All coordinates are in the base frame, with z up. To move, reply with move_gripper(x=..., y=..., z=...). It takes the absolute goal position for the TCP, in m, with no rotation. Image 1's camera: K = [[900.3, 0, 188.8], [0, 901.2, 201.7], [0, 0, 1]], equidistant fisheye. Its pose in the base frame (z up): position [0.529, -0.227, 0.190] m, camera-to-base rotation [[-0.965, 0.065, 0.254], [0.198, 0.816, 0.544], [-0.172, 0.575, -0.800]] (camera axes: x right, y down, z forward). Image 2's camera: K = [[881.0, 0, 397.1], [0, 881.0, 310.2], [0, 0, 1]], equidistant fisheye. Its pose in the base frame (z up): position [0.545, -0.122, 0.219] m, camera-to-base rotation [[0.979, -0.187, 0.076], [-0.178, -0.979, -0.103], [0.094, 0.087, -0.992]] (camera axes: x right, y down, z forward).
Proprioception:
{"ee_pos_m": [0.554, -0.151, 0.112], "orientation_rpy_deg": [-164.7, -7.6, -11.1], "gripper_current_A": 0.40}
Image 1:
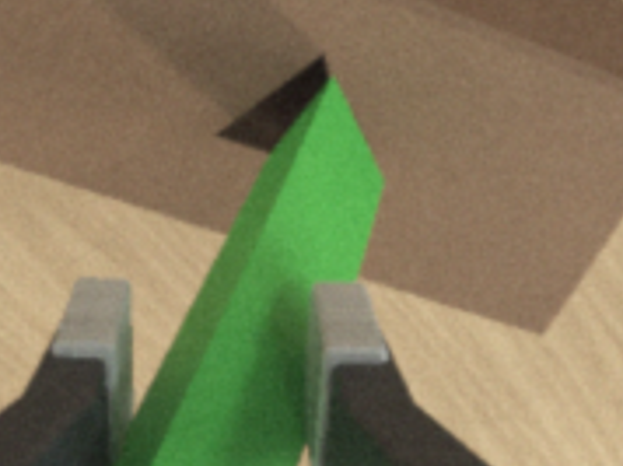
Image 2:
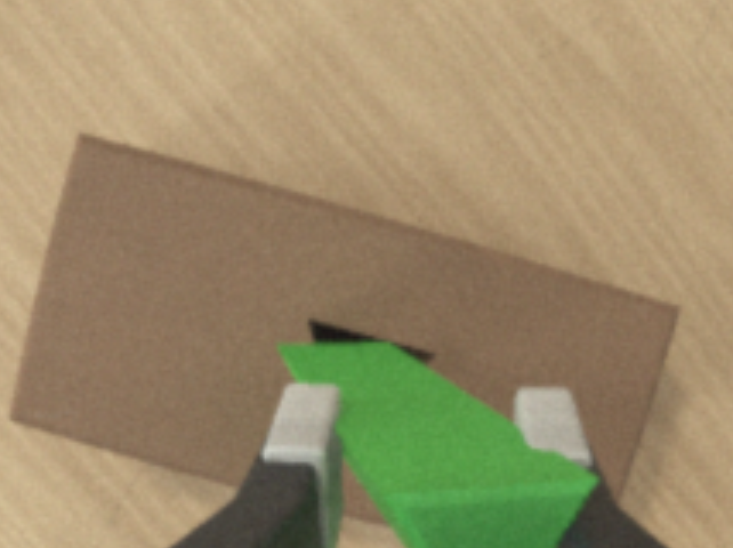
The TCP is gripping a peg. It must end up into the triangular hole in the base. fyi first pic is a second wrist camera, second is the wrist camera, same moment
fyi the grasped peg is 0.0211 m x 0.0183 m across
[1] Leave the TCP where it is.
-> move_gripper(x=0.554, y=-0.151, z=0.112)
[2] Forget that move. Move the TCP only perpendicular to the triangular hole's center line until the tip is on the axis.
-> move_gripper(x=0.560, y=-0.152, z=0.112)
